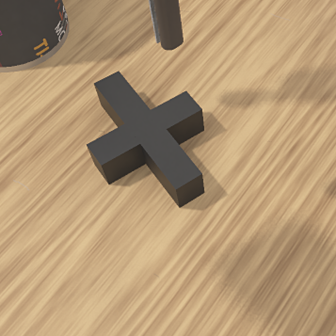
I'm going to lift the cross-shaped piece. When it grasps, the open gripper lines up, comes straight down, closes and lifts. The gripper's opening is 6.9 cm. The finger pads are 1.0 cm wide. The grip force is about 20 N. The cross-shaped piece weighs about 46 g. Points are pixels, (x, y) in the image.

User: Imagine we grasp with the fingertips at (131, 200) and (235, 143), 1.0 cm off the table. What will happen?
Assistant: It's held firmly, and lifts cleanly.
